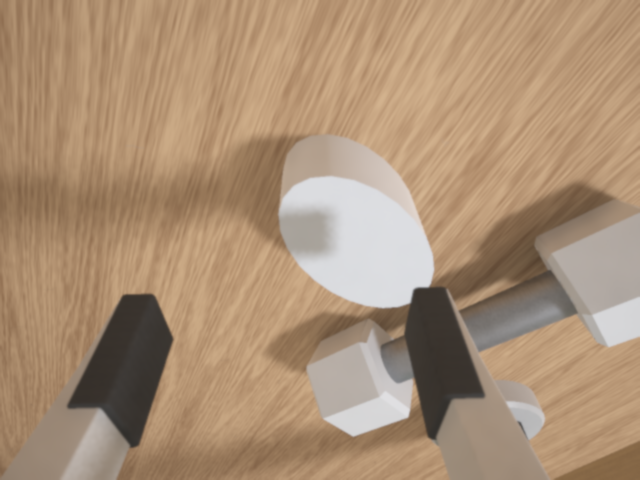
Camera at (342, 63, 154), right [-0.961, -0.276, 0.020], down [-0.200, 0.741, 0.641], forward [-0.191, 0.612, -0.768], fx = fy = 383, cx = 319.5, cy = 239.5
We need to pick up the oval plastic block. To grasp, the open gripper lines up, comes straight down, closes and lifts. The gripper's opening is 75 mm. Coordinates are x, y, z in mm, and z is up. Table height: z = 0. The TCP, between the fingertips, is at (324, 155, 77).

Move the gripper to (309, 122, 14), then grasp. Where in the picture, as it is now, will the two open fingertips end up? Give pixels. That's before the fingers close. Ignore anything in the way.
(255, 141) and (447, 137)

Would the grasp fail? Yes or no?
Yes

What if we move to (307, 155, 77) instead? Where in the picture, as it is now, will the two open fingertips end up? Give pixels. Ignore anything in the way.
(222, 326) and (457, 320)

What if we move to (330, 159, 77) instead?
(146, 321) and (386, 315)

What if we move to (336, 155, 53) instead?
(150, 257) and (363, 252)

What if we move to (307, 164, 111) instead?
(194, 450) and (478, 442)
